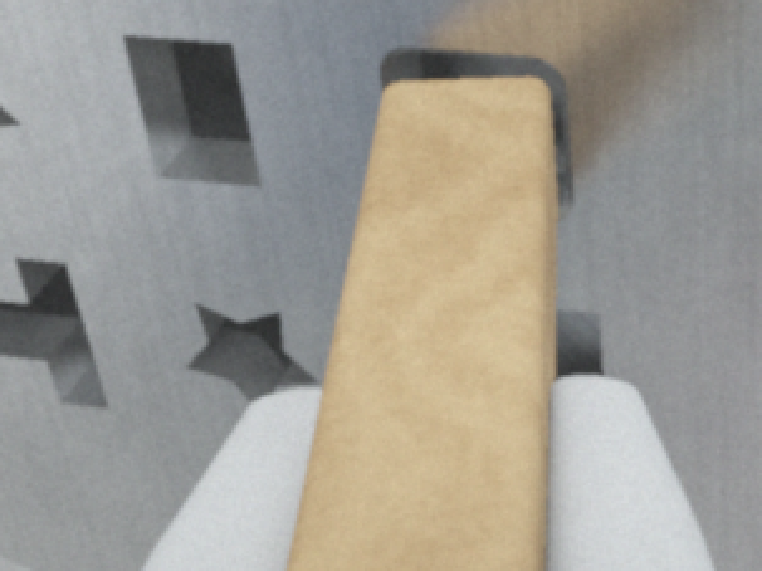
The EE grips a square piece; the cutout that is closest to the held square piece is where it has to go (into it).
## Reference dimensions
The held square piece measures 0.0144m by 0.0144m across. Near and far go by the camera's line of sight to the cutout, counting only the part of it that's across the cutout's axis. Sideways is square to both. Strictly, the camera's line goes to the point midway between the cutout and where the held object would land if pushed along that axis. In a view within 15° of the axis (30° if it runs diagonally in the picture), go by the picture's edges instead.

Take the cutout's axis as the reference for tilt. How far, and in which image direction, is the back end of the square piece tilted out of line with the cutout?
12° to the right
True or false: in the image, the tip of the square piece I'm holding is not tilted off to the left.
False
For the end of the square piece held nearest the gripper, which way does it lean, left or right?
right
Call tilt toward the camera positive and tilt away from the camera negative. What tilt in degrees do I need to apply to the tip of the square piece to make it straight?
+8°
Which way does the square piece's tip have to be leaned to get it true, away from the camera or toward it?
Toward
